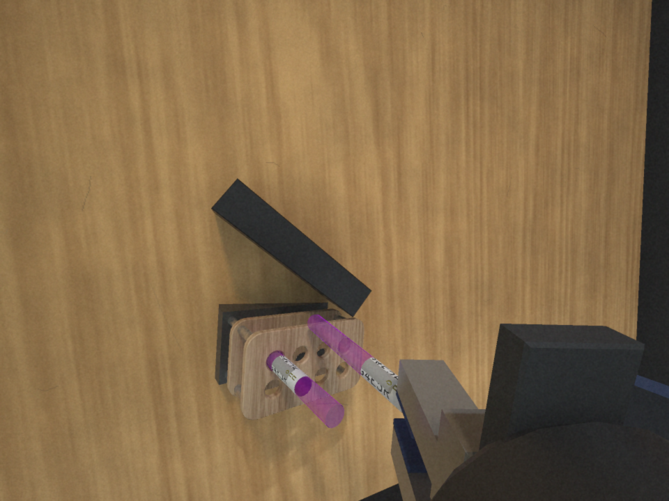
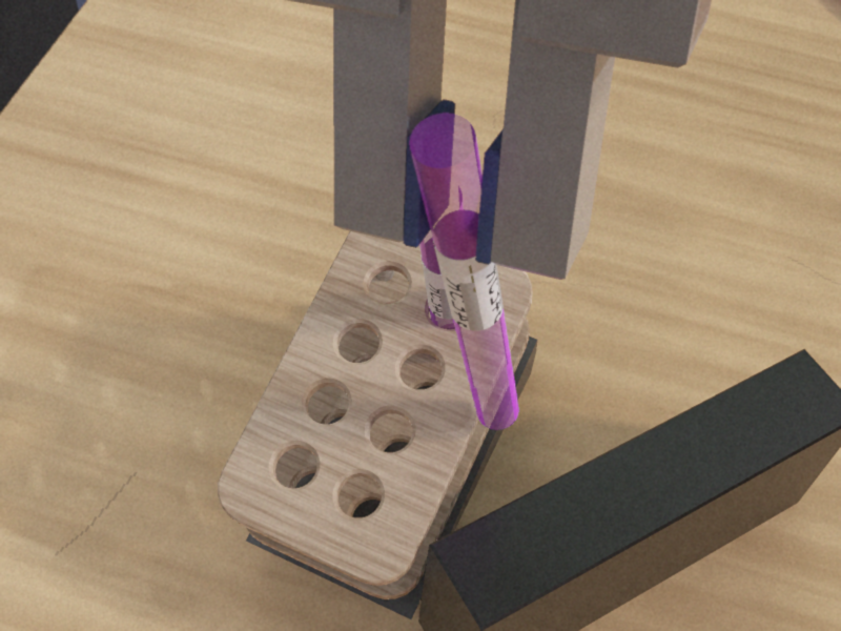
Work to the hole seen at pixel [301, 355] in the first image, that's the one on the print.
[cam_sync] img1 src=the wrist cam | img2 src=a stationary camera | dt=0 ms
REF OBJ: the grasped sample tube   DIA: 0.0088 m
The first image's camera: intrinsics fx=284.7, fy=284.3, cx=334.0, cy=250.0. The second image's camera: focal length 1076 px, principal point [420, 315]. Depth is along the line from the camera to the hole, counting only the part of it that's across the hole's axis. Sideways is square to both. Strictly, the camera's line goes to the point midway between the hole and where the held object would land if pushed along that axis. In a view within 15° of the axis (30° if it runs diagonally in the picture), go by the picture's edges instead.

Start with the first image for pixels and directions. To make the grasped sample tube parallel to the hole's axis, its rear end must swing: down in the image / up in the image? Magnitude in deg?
up, 7 deg
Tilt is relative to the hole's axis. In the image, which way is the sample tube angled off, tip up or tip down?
Tip up
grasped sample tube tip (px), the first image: [314, 321]
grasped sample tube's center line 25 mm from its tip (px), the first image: [339, 342]
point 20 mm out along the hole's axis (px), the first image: [321, 370]
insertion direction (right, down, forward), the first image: [-0.59, -0.08, 0.81]
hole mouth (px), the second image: [420, 368]
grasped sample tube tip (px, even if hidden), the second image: [497, 411]
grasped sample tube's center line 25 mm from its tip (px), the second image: [487, 362]
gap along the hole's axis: 5 mm
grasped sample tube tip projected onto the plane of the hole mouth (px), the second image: [497, 418]
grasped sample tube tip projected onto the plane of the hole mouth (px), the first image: [309, 319]
